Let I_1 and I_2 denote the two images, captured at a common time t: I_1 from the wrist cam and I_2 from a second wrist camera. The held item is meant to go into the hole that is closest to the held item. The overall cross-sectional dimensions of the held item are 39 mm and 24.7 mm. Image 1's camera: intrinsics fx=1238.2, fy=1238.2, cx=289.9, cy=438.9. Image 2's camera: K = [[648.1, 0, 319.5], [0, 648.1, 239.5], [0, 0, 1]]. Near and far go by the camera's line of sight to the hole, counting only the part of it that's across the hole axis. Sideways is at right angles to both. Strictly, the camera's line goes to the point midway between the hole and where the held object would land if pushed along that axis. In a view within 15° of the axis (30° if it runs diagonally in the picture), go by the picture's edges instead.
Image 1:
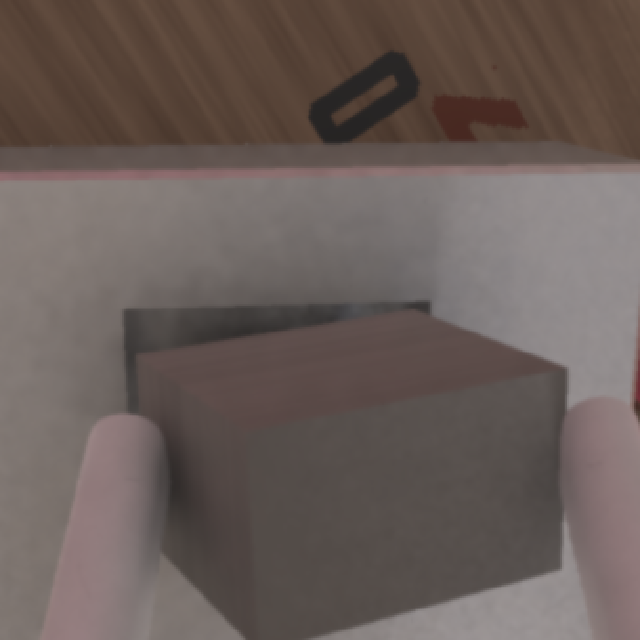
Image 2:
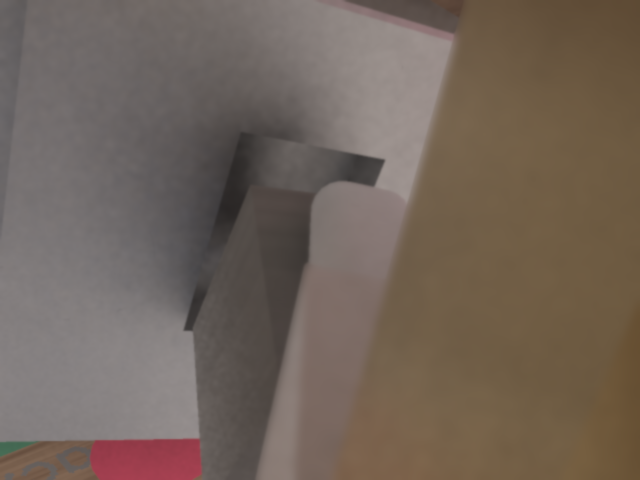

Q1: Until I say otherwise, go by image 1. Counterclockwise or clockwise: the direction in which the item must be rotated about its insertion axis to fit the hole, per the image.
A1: clockwise

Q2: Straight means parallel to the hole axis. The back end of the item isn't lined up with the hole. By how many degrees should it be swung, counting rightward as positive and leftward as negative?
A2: -17°

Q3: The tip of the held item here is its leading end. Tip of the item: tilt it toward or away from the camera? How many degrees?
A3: Away, 8°
